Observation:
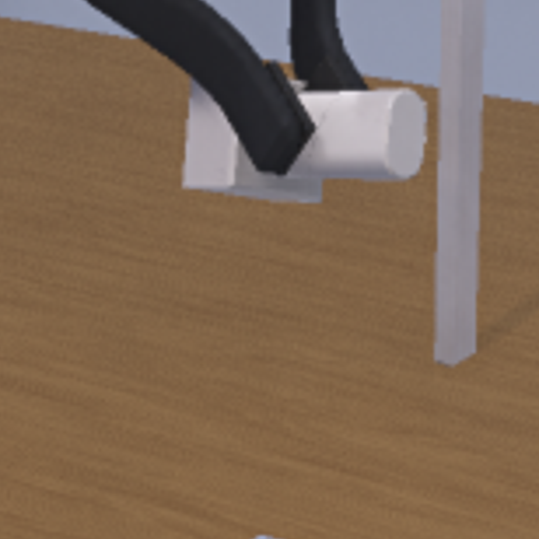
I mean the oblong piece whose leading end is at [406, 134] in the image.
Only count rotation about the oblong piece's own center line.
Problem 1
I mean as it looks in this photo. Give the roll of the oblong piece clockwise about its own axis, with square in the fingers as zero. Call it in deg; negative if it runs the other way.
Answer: 15
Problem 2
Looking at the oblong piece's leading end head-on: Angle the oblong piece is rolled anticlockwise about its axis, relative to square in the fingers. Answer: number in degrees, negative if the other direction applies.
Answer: -15
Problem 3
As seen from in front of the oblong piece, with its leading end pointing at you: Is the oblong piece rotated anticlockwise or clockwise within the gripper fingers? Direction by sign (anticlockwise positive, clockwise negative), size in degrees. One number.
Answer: -15
